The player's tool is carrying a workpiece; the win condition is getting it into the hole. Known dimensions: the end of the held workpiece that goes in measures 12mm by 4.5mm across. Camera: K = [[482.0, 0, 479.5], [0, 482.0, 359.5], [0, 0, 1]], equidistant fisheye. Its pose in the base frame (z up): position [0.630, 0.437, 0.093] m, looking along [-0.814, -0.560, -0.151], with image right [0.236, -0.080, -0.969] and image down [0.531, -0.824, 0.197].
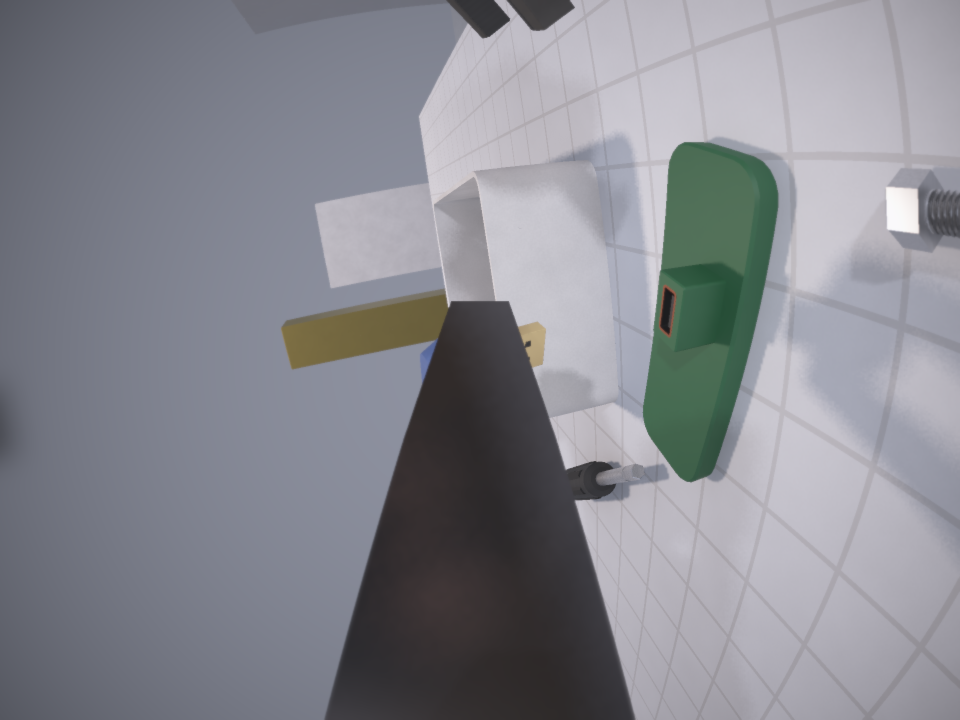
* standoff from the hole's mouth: 32.5 mm
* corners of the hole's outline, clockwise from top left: (664, 286), (675, 294), (669, 335), (660, 326)
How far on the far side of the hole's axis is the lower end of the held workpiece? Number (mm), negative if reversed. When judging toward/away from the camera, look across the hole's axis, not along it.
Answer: 15.9
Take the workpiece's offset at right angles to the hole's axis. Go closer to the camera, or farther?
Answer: Closer.
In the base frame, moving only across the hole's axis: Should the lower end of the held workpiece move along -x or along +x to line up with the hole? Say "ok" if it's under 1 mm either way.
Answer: +x
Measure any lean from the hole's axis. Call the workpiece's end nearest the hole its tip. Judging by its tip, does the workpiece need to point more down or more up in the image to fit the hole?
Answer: down
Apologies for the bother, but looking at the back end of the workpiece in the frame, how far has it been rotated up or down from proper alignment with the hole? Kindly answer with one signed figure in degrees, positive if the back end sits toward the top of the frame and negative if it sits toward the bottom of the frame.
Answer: -4.2°
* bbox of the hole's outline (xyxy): [660, 286, 675, 335]
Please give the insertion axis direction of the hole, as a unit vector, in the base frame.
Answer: [0.00, 0.00, -1.00]
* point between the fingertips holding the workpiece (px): (479, 351)
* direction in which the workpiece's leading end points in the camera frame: [0.89, -0.26, 0.37]
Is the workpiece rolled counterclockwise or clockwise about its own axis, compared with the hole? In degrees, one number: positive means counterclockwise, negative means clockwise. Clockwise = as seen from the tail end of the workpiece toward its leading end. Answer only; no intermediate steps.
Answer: -2.5
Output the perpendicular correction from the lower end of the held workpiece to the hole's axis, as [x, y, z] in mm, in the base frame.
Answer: [12.3, 10.3, 0.0]
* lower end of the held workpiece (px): (540, 343)
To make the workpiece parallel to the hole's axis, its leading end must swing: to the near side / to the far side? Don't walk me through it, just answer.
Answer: near side
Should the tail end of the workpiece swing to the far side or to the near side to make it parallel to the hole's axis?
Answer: far side
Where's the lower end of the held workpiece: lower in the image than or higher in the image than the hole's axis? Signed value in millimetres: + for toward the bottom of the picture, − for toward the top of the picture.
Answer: 1.8
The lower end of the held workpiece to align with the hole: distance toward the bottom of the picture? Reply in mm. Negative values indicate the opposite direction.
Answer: -1.8
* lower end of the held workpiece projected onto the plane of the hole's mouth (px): (641, 322)
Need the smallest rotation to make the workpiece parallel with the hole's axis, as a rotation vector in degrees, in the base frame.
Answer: [4, -13, 0]
